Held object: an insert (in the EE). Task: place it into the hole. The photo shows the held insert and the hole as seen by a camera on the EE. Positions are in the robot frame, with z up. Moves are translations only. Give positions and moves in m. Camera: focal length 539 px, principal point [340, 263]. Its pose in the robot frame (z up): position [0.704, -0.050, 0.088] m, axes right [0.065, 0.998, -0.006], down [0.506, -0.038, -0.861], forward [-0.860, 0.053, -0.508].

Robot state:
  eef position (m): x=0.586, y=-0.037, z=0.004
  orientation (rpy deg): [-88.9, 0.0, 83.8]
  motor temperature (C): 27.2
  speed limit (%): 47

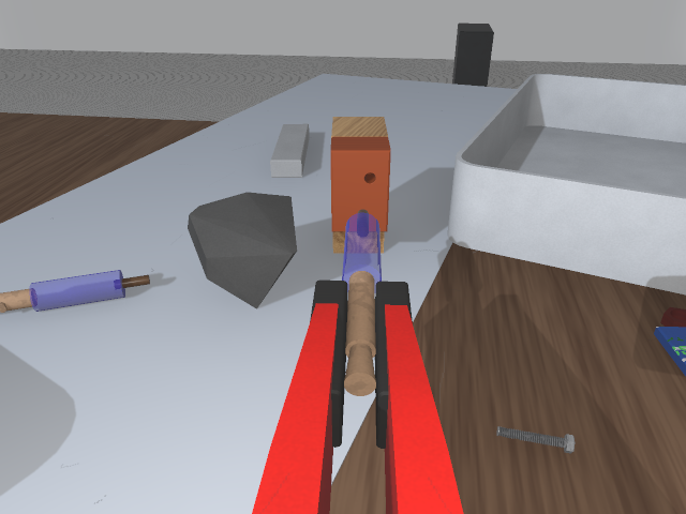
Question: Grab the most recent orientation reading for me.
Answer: [-88.9, 0.0, 83.8]
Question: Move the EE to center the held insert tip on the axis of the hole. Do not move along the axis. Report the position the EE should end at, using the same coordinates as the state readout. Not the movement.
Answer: x=0.586, y=-0.033, z=0.007
